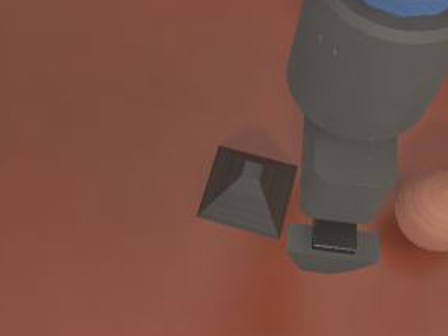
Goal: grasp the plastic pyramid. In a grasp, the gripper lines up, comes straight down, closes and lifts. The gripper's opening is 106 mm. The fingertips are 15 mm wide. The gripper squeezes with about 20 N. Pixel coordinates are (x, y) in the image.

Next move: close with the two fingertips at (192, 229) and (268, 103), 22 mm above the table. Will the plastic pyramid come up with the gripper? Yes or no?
No
